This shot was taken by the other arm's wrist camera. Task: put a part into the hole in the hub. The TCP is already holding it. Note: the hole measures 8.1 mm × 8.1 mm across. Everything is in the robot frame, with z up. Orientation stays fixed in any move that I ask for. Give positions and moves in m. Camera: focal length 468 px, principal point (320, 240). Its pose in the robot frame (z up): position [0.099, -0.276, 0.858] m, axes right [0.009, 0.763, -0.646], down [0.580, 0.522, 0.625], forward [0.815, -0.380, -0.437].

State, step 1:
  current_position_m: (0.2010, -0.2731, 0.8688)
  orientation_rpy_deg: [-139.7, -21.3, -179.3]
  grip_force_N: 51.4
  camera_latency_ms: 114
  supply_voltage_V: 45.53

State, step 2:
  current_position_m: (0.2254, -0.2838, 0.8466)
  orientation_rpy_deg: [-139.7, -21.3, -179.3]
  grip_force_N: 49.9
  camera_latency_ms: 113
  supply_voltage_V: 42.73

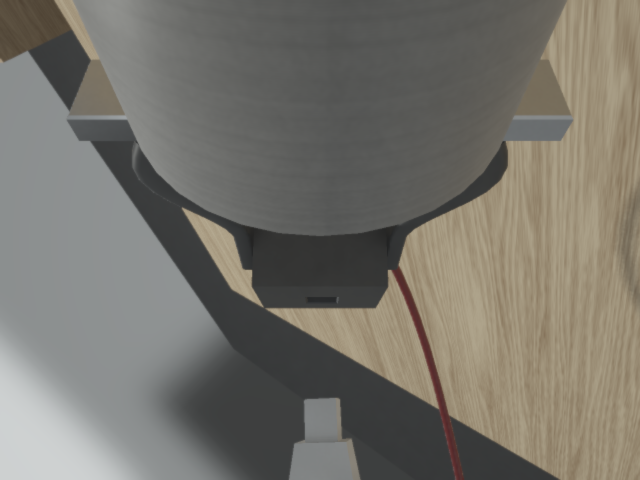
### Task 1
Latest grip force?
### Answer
49.9 N
